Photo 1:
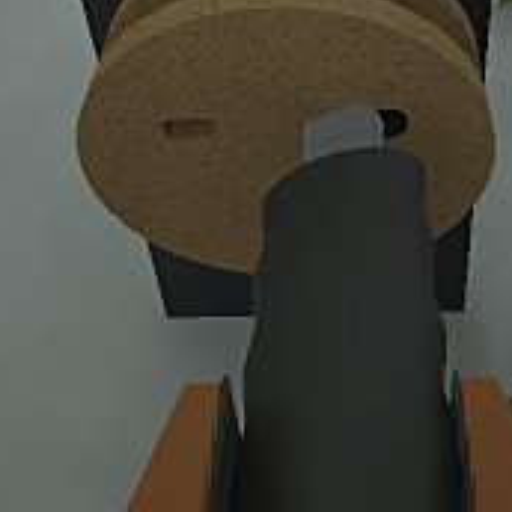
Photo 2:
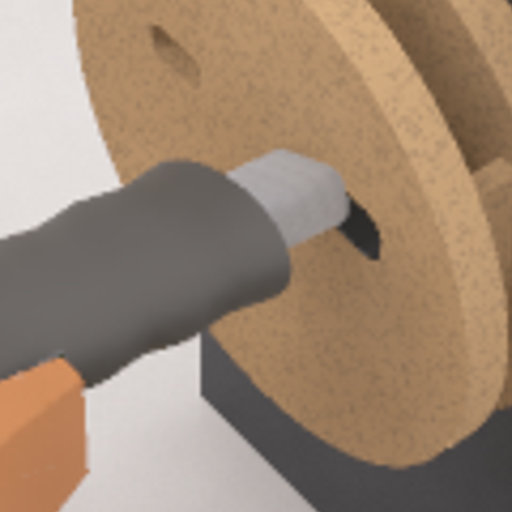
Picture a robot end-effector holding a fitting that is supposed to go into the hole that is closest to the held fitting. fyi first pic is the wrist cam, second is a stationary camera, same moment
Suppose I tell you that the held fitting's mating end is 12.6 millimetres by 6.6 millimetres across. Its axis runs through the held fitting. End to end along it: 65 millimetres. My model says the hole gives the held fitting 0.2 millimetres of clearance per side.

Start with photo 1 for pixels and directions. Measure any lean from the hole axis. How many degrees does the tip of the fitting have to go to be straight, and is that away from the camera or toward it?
8°, toward the camera

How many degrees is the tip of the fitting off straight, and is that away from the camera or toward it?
8°, away from the camera

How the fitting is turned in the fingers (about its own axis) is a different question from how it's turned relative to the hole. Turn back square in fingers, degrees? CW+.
+25°

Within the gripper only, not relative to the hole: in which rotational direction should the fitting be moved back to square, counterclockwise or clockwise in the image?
Clockwise

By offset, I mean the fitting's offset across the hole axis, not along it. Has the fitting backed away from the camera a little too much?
No

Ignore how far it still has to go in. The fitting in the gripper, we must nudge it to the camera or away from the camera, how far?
Away from the camera, 1.5 mm.

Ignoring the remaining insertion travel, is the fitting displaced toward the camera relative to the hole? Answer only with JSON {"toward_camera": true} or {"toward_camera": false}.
{"toward_camera": true}

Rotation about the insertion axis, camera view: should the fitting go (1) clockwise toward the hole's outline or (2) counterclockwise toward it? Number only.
1

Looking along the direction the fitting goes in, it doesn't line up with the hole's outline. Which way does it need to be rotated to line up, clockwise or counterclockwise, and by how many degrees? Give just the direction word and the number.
clockwise 25

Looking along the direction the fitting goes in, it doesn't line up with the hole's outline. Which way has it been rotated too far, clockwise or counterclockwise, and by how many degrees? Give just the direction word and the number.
counterclockwise 25

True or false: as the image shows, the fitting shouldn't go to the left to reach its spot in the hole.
True

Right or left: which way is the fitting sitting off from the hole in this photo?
left
